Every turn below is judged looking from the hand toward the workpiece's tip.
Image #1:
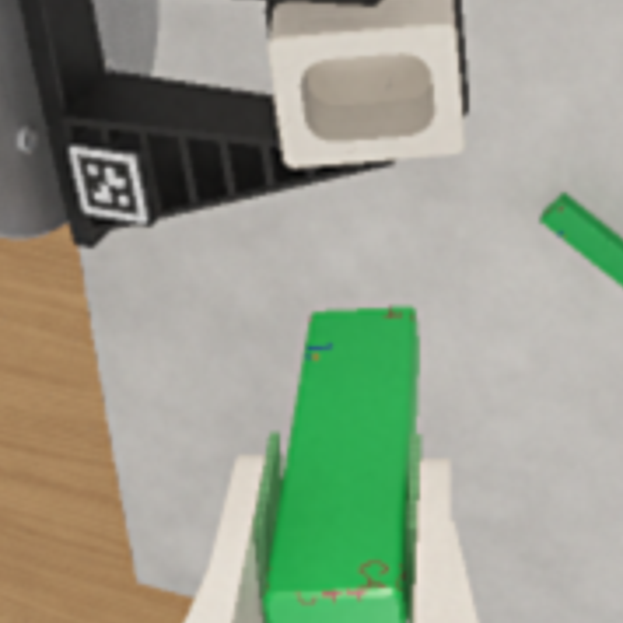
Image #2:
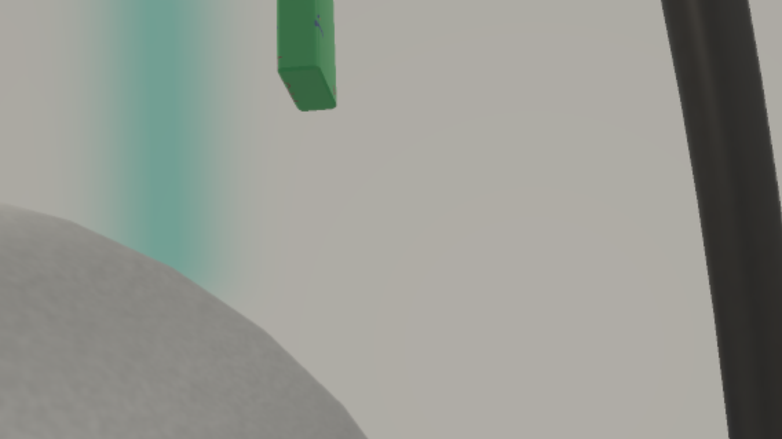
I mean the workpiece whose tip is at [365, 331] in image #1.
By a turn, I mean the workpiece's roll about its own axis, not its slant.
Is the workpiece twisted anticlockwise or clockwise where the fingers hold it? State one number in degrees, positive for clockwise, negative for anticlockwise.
-4
